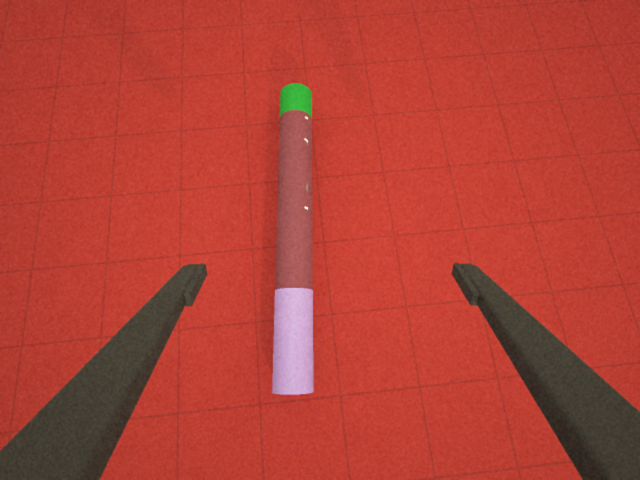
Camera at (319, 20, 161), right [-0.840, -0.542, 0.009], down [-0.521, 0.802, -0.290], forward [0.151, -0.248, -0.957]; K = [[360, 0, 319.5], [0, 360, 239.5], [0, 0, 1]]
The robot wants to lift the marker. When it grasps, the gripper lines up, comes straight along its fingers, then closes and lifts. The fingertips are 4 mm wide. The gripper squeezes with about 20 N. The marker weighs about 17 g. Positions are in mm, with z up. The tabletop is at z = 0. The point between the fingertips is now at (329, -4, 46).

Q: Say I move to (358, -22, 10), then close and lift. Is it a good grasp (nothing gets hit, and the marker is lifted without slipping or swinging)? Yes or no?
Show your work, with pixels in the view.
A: Open fingertips: (205, 219) and (384, 219)
Their height above the table: 10 mm
Way in: clear.
The fingers overlap it by 11 mm from their tips.
Width at the pads: 15 mm
Once gripped, the pads press on it about 5° from head-on.
Weight: about 17 g
Center of mass: (294, 225)
The pads can hold that.
Answer: Yes

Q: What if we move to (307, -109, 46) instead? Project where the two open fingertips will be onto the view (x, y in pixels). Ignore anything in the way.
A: (420, 75) and (624, 76)

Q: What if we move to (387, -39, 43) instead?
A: (148, 115) and (356, 116)

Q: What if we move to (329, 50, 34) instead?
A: (114, 414) and (363, 412)
